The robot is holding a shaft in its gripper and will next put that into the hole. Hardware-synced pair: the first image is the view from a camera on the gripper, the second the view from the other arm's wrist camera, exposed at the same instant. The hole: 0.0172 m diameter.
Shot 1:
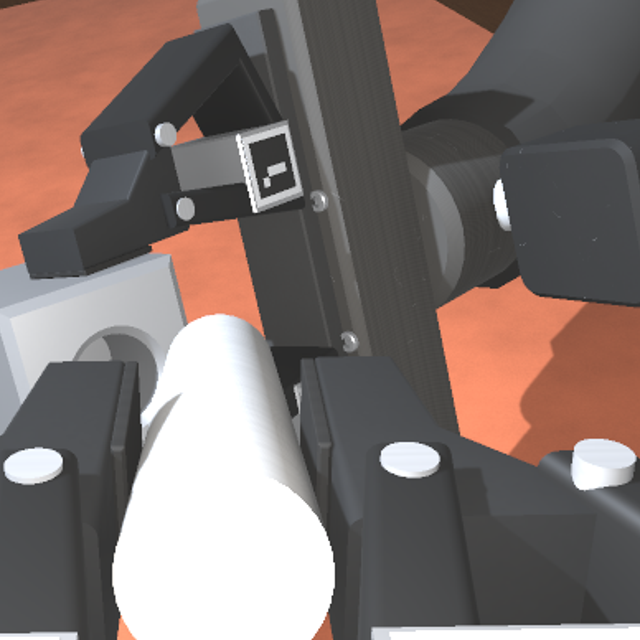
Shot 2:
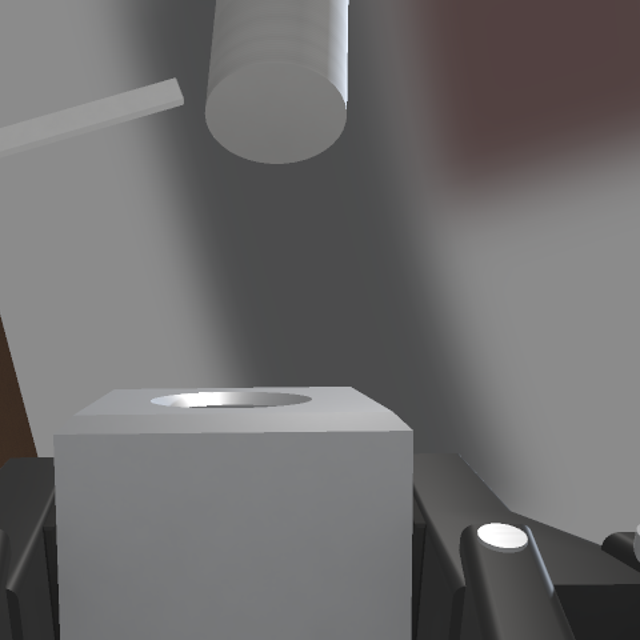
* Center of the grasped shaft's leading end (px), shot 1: (219, 367)
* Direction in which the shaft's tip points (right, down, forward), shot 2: [-0.07, 0.92, -0.39]
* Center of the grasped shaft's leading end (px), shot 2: (275, 117)
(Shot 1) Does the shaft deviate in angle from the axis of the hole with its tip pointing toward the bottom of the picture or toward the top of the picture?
Up
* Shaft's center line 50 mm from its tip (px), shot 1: (221, 456)
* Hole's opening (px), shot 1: (119, 380)
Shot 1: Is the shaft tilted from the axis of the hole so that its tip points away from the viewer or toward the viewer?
Away
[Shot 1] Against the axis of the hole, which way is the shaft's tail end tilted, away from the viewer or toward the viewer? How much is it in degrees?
Toward, 27°
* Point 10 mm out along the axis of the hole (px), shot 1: (143, 388)
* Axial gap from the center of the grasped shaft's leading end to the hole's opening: 33.7 mm
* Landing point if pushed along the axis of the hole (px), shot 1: (129, 345)
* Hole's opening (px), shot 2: (231, 399)
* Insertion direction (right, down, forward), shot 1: [-0.48, -0.08, 0.87]
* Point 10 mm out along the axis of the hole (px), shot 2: (230, 319)
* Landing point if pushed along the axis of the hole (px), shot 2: (277, 401)
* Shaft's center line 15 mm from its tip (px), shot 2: (280, 23)
